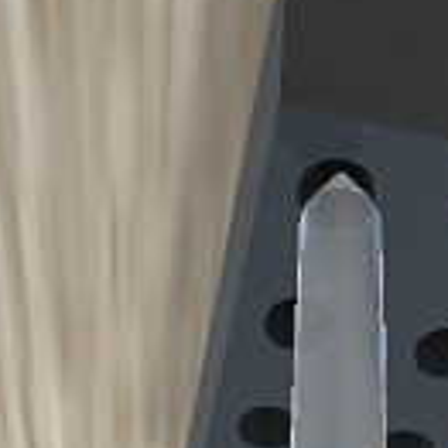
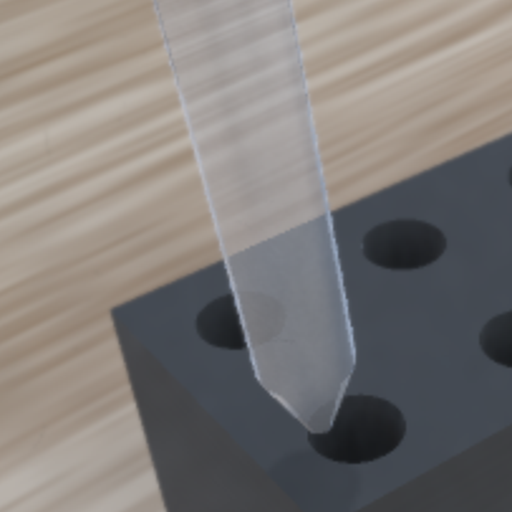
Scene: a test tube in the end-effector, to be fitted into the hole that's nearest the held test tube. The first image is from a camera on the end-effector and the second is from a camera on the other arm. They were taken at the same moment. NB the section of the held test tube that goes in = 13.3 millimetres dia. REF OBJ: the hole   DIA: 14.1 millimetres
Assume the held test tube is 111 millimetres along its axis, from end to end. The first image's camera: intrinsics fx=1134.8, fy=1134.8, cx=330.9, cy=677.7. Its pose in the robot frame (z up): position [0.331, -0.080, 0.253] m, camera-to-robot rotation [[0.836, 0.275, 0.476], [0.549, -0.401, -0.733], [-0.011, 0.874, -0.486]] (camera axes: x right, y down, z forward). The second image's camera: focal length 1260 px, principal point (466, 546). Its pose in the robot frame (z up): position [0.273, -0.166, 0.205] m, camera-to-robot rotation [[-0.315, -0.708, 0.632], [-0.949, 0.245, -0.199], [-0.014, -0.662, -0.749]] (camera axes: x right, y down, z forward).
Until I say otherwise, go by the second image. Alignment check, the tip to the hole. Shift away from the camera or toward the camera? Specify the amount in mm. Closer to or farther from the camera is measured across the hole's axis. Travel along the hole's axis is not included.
away, 3.6 mm
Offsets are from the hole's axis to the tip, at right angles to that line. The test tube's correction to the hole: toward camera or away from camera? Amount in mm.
Away from camera, 3.6 mm.
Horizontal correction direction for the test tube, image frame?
right
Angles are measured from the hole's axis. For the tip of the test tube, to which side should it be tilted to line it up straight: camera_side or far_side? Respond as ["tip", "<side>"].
["tip", "camera_side"]
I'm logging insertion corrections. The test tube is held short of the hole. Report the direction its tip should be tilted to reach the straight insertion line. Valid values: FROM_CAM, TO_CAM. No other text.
TO_CAM
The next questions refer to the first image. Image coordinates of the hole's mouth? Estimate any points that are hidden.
(336, 194)
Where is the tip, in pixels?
(341, 182)
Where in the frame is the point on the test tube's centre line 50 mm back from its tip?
(339, 386)
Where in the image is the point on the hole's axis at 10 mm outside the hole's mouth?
(336, 233)
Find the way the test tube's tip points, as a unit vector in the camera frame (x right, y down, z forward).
[0.01, -0.83, 0.56]
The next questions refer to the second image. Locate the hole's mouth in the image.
(356, 428)
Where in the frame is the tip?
(319, 425)
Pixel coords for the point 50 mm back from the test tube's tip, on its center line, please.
(245, 97)
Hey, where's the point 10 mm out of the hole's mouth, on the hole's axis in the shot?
(350, 374)
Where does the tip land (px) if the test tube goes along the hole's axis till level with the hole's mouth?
(323, 449)
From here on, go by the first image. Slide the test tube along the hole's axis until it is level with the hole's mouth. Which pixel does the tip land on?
(341, 164)
